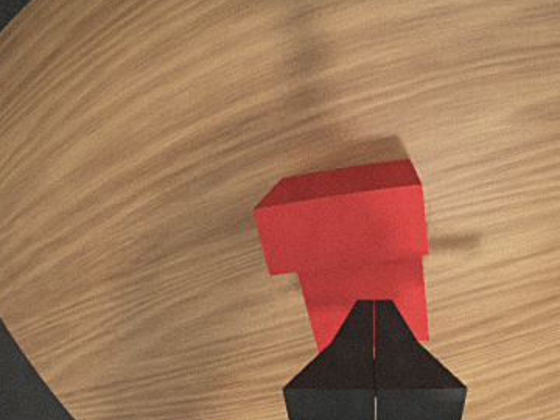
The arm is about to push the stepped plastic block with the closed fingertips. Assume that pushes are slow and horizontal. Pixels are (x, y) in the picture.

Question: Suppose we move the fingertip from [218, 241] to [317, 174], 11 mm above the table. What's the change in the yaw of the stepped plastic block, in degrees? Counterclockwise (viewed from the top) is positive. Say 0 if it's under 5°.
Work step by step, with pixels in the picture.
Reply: In the picture, it goes mostly right.
The center of mass is at [353, 243]. Projected to the push's height, it's at [353, 238].
The push's line passes above the center of mass.
Pushing right, above the center of mass, turns it clockwise.
Answer: -32
